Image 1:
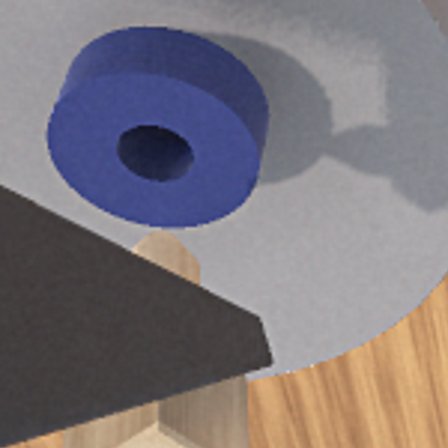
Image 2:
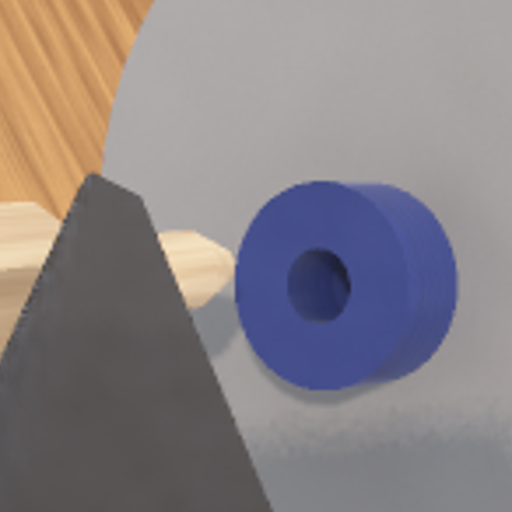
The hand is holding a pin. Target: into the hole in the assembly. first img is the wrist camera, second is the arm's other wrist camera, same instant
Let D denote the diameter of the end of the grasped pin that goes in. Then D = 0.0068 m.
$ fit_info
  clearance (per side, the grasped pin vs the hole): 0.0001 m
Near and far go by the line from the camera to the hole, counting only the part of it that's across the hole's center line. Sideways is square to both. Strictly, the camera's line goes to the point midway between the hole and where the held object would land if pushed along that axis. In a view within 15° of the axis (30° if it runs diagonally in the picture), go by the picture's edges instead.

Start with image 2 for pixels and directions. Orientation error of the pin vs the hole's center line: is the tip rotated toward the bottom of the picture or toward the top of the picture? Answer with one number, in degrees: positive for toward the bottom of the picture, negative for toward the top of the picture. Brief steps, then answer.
Tip at [222, 265]
20 mm back along its center line: [45, 286]
If it were straight, that would be at [67, 272]
The difference has a component of 12.9 px toward the bottom of the picture
At about 12.56 px/mm, that's 12.9 / 12.56 = 1.0 mm
Its rear end leans asin(1.0 / 20) = 3° that way, so its tip points toward the top of the picture
Final answer: -3
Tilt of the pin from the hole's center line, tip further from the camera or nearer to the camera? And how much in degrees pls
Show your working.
If it were straight, the pin would be seen about 38° from end-on
It's seen about 45° from end-on
Its rear end leans 45 - 38 = 7° further from the camera, so its tip points nearer to the camera
Final answer: Nearer, 7 degrees
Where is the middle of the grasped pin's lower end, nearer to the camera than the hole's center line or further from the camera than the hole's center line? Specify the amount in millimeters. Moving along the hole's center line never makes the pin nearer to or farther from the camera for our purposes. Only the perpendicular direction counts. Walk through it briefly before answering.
Image 2: tip at [222, 265], hole at [318, 286]
Image 1: tip at [161, 243], hole at [155, 153]
Let g be the gap along the axis, d the offset away from image 2's camera, and s the offset downward in image 2
s ≈ -2.3 mm
In image 2 it looks 8.2 mm out along the axis: 0.57 g + 0.82 d + 0.01 s = 8.2
In image 1 it looks 2.7 mm across the axis (right is positive): 1.0 d + 0.07 s = 2.7
Solving: g = 10.3 mm, d = 2.9 mm
Final answer: Further, 2.9 mm
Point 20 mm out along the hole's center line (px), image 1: [117, 280]
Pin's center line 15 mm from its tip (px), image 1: [159, 346]
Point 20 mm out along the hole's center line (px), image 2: [180, 294]
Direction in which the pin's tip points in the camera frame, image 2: [0.71, -0.09, 0.70]
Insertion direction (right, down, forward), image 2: [0.61, -0.03, 0.79]
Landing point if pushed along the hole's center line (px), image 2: [291, 262]
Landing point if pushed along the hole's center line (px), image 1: [178, 180]
